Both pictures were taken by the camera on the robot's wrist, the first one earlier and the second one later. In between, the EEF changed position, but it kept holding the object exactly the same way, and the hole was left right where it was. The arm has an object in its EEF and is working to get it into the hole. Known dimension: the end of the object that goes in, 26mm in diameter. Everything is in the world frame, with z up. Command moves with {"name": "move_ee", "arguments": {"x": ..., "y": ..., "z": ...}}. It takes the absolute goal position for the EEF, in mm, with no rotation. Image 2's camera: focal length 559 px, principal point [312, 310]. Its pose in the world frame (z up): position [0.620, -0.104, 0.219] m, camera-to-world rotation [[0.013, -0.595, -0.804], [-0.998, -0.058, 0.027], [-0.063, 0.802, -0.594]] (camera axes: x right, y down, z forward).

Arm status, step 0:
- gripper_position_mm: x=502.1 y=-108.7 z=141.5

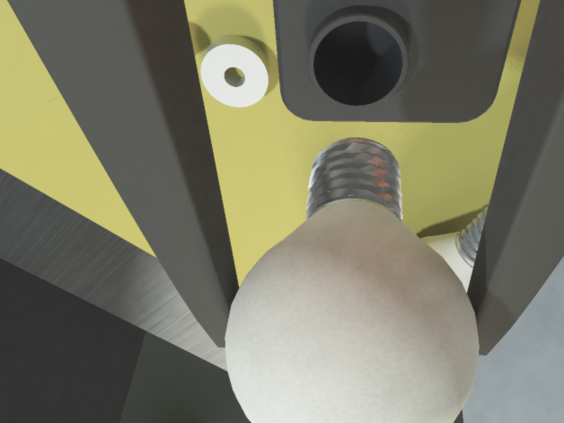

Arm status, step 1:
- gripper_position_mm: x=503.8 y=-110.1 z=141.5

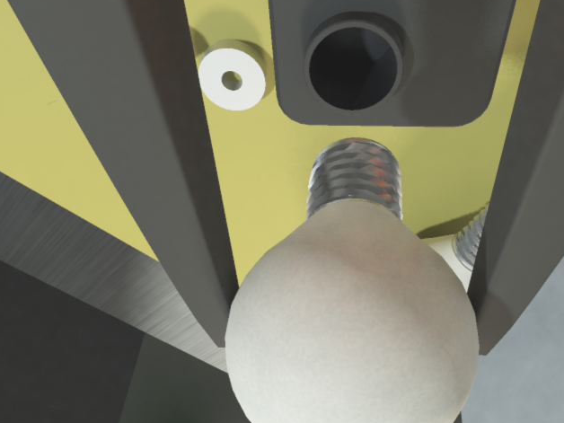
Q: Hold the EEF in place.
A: {"name": "move_ee", "arguments": {"x": 503.8, "y": -110.1, "z": 141.5}}
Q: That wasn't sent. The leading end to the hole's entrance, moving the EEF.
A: {"name": "move_ee", "arguments": {"x": 514.4, "y": -108.1, "z": 107.0}}
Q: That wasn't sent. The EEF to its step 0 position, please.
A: {"name": "move_ee", "arguments": {"x": 502.1, "y": -108.7, "z": 141.5}}
